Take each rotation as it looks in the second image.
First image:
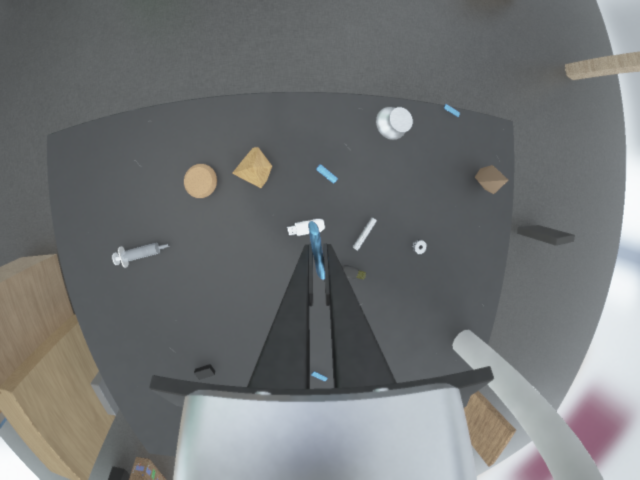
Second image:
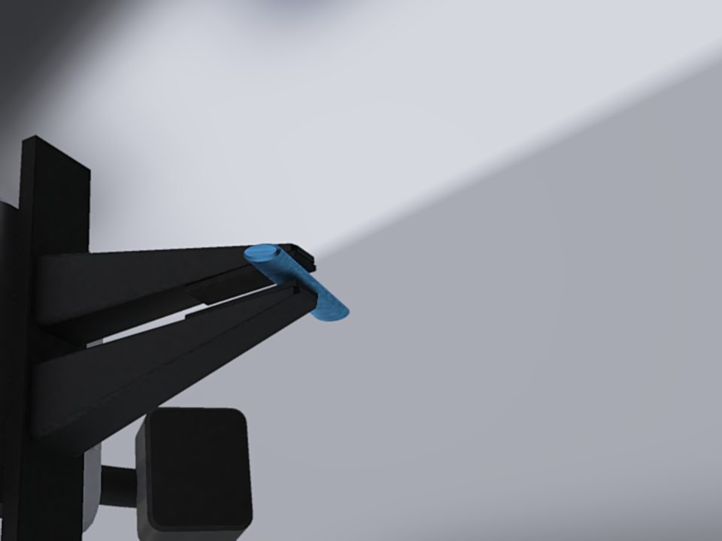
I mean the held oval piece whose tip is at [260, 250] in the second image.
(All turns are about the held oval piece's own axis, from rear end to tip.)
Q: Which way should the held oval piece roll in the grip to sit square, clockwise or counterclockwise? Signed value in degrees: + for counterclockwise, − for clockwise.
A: 15

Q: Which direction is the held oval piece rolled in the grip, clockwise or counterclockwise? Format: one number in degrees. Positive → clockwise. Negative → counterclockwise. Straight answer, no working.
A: 15
